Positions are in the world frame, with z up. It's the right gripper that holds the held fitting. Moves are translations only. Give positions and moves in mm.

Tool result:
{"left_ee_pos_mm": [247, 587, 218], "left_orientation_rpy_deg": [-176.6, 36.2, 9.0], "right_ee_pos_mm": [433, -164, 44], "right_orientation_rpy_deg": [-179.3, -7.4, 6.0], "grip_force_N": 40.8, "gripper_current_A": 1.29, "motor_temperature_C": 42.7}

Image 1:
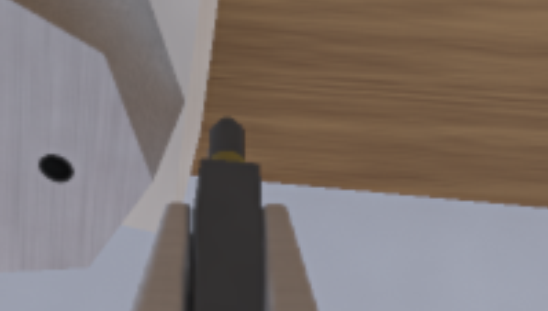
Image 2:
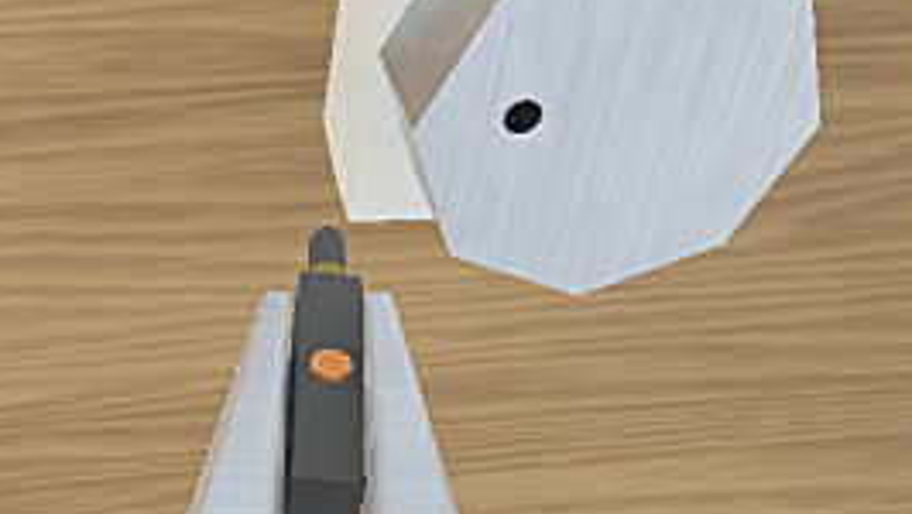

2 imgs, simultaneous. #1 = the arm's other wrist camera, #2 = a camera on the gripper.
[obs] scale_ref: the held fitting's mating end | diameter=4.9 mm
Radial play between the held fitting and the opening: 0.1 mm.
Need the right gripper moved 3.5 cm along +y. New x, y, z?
[433, -129, 44]
